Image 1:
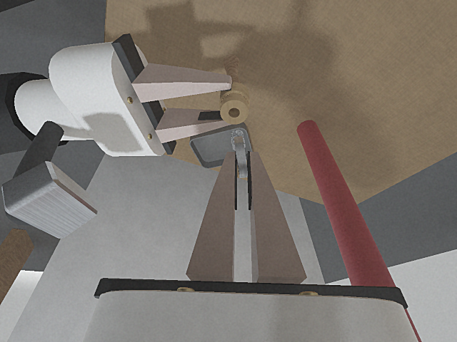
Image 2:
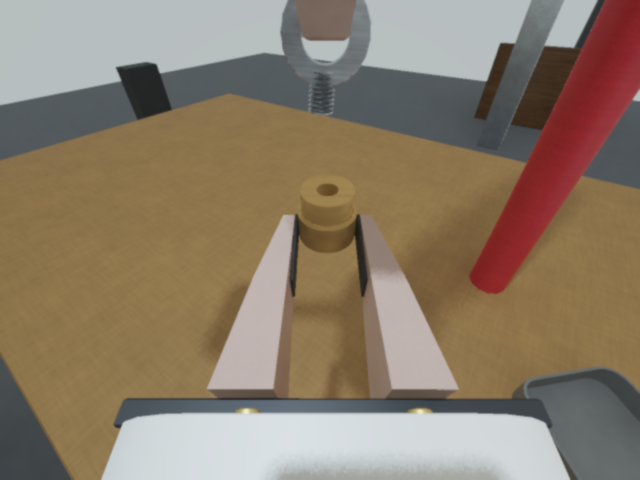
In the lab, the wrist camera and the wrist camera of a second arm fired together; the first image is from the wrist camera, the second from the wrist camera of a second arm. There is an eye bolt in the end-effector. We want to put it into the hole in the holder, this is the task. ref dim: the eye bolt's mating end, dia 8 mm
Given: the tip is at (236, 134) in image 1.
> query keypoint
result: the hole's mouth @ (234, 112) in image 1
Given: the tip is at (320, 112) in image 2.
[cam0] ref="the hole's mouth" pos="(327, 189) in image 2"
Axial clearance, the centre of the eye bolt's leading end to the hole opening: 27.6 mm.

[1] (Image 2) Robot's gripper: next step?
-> Tilt the eye bolt's back end 4 degrees left and 7 degrees towards the camera, pivoting on its tip. Shift the eye bolt 2.6 mm right and 2.3 mm towards the camera. Then slide it straight in.
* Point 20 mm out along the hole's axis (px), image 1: (233, 130)
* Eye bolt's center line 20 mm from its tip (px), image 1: (240, 157)
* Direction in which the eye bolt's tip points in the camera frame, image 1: [-0.09, -0.80, 0.60]
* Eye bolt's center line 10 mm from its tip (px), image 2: (323, 75)
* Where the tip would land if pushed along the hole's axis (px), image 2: (320, 185)
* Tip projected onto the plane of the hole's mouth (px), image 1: (237, 109)
